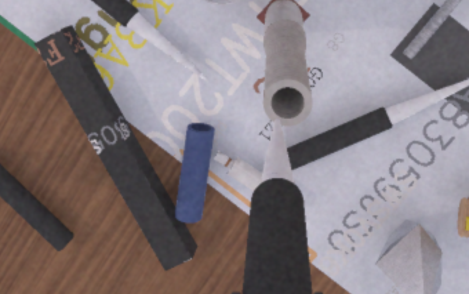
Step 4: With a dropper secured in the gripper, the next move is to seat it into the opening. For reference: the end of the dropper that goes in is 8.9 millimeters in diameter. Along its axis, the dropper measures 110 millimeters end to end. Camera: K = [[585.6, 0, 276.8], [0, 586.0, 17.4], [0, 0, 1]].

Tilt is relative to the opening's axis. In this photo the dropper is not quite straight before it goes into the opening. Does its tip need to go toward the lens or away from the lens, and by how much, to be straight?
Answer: Toward the lens, 3°
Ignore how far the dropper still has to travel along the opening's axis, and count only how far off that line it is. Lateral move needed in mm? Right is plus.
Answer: 3.3 mm
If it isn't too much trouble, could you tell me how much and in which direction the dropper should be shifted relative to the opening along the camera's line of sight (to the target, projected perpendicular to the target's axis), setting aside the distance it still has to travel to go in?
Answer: 4.2 mm toward the camera
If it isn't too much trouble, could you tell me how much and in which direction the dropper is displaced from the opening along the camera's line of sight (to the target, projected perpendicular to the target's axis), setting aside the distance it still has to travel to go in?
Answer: 4.2 mm away from the camera
